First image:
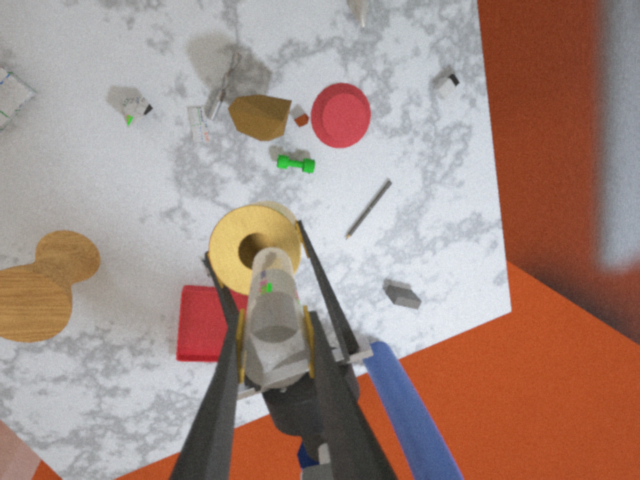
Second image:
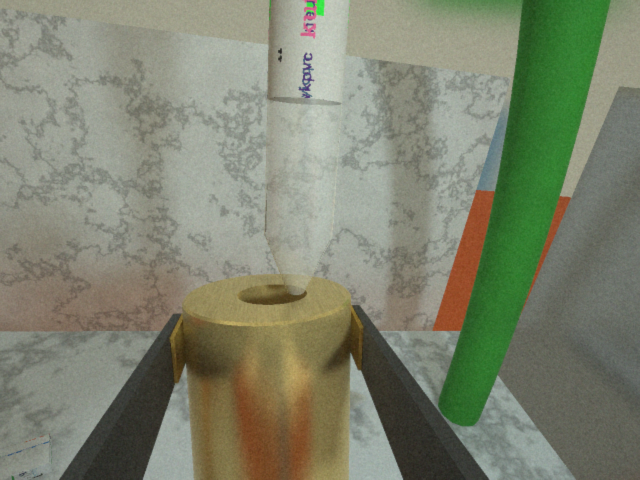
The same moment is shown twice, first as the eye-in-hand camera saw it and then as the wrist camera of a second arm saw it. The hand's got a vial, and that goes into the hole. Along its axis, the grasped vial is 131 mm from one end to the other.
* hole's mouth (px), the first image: (257, 251)
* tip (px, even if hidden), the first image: (271, 256)
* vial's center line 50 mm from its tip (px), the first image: (272, 280)
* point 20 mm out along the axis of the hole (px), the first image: (253, 257)
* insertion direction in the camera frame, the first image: [-0.04, -0.15, 0.99]
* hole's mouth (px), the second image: (272, 293)
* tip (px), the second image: (295, 291)
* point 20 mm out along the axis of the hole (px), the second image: (271, 241)
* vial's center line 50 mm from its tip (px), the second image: (302, 151)
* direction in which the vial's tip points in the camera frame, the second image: [-0.06, 0.96, 0.28]
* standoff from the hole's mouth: 2.2 mm
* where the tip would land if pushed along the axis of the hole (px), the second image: (295, 297)
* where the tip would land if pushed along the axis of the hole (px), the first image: (272, 256)
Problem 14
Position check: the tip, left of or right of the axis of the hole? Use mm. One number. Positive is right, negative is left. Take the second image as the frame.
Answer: 8.7
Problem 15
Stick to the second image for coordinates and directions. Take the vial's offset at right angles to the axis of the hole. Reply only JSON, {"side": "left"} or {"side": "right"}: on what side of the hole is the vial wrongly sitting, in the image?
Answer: {"side": "right"}
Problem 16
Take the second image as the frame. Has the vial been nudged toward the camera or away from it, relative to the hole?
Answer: Toward it
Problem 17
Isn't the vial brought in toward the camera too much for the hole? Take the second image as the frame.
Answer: Yes
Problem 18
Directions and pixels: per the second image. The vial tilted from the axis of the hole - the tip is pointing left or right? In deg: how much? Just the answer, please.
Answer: left, 3 degrees
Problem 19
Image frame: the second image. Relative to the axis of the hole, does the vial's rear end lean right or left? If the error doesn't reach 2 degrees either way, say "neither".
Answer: right
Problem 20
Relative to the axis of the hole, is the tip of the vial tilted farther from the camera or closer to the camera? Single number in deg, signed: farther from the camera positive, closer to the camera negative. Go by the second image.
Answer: 6
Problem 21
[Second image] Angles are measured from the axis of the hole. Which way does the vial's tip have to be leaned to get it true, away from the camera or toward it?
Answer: Toward
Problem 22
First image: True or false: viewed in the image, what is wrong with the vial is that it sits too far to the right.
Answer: True
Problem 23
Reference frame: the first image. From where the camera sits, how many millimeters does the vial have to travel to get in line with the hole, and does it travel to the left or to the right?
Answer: 9.9 mm, to the left
